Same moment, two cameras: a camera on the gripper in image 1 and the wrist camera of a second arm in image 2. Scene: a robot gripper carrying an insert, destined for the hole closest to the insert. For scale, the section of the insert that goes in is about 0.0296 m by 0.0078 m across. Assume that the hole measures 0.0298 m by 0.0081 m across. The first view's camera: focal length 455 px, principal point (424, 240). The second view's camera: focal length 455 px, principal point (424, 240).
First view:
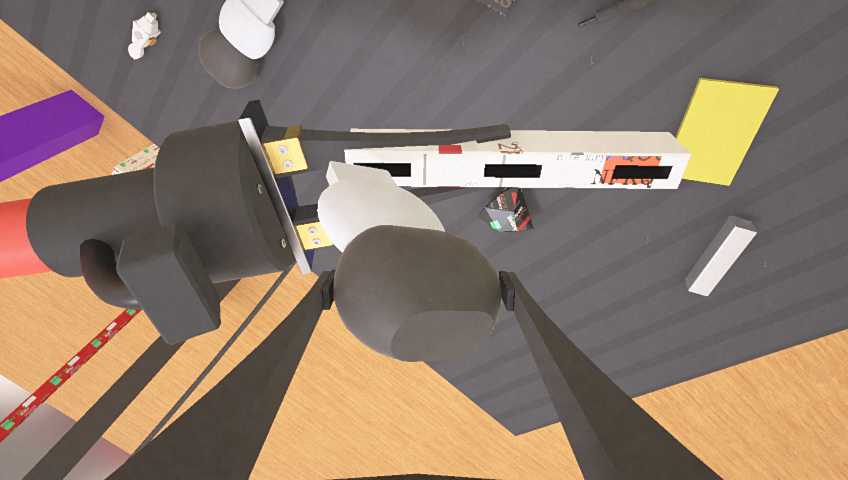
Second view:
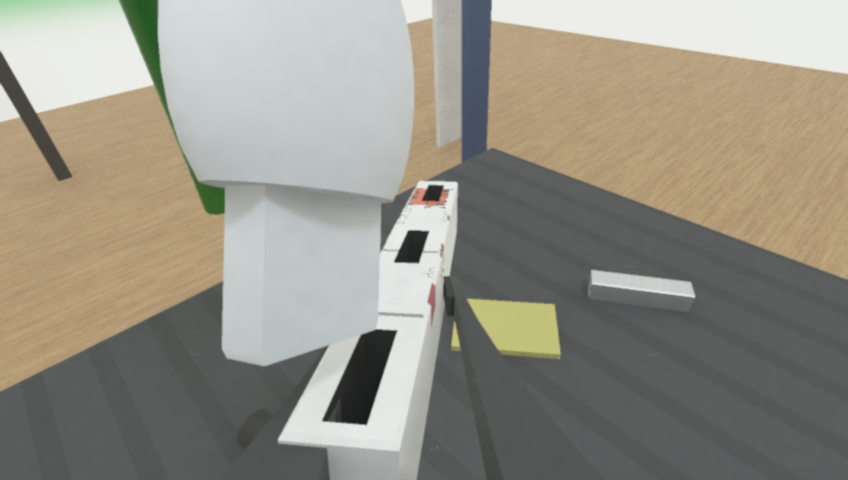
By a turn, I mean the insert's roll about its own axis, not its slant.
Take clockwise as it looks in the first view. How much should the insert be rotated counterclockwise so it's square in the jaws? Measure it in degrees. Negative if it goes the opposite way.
20

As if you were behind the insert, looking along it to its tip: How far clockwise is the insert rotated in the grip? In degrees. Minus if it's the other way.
20

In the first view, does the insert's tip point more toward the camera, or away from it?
away
